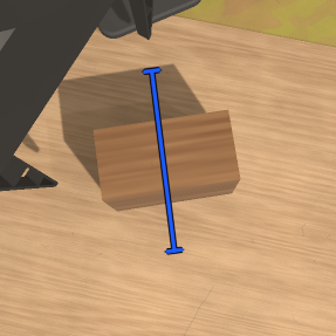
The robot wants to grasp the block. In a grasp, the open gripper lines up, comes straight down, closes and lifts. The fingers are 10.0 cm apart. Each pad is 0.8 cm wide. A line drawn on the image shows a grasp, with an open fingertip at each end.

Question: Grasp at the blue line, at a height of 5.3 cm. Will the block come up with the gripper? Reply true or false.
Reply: true
